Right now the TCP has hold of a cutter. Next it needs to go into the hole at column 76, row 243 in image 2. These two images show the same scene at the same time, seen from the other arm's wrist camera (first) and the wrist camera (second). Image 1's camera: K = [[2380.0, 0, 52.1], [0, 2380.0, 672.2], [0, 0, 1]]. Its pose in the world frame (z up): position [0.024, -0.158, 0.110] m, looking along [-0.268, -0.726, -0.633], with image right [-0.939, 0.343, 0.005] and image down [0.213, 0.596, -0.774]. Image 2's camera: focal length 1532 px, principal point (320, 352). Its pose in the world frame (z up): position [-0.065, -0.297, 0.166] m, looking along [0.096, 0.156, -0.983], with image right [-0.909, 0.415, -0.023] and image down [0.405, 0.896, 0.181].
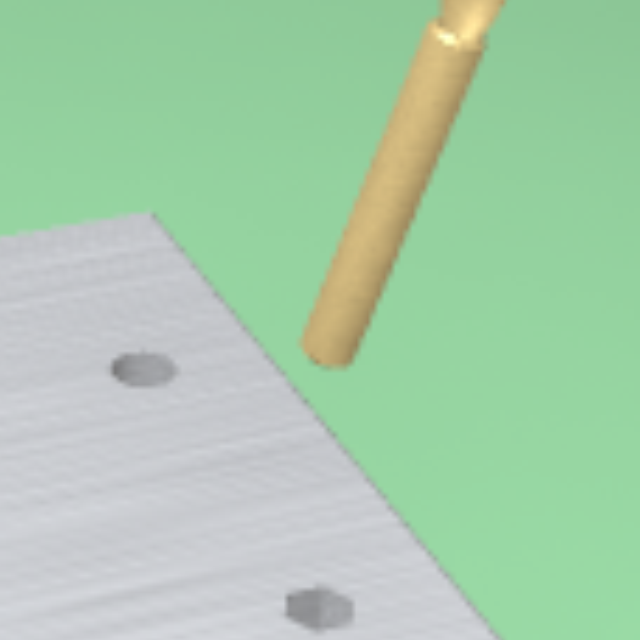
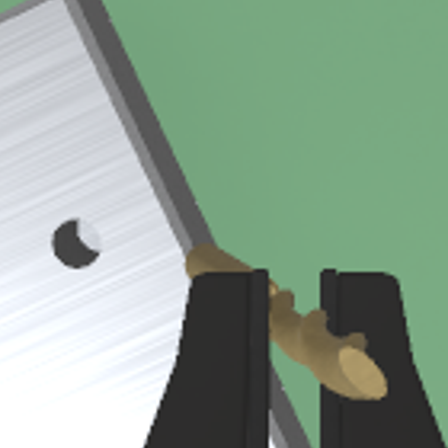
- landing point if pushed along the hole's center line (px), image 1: (321, 389)
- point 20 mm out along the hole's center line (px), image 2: (34, 270)
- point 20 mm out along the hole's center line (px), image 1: (152, 114)
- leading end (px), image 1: (324, 355)
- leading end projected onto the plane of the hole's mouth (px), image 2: (207, 260)
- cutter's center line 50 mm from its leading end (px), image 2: (335, 353)
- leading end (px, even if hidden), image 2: (204, 263)
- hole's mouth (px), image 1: (143, 369)
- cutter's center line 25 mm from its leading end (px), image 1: (456, 35)
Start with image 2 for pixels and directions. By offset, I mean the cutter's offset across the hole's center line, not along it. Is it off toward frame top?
No
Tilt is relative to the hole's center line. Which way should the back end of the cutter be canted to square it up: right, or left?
It should be canted left.
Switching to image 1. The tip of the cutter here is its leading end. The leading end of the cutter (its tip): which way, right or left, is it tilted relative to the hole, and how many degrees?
Left, 15°
